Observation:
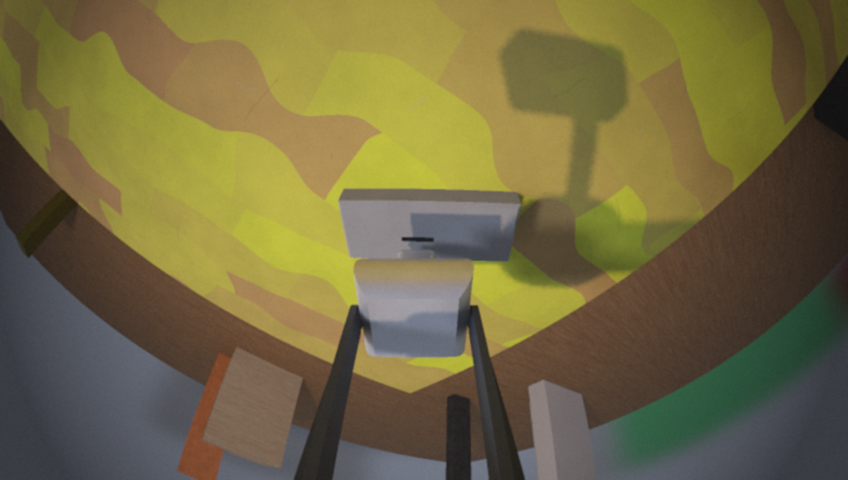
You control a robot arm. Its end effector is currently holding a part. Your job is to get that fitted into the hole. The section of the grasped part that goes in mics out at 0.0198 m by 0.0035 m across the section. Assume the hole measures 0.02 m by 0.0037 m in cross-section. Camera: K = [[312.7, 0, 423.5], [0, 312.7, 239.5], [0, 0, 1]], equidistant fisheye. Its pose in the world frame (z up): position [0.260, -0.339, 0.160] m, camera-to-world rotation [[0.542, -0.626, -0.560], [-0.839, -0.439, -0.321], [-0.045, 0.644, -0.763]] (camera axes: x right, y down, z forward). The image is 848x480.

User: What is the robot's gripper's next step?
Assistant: Swing the part's back end 12° further from the camera, pivoting on its tip. Move the part 0.22 cm nearer to the camera. Then slide it straight in.
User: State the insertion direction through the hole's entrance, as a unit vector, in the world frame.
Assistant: [0.00, 0.00, -1.00]
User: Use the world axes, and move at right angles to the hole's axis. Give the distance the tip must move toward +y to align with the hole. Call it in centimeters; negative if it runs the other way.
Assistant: 0.12
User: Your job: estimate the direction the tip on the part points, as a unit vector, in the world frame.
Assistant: [-0.20, -0.08, -0.98]
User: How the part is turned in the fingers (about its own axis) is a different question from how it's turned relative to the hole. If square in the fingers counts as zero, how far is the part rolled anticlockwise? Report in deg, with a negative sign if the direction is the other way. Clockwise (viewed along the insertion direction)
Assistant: 0
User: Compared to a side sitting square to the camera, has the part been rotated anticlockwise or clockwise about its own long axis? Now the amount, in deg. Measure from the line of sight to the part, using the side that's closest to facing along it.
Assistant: 3° anticlockwise
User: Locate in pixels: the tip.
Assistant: x=416, y=252
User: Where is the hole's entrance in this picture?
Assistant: x=417, y=239
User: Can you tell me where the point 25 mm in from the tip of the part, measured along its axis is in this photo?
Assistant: x=415, y=276
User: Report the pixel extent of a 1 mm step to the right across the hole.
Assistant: 1.6
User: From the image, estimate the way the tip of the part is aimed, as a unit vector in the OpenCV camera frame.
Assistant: [0.00, -0.47, 0.88]
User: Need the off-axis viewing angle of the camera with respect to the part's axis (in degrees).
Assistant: 30
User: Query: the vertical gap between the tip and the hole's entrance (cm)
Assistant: 0.90
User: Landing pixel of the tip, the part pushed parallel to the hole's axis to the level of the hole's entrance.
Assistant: x=417, y=242
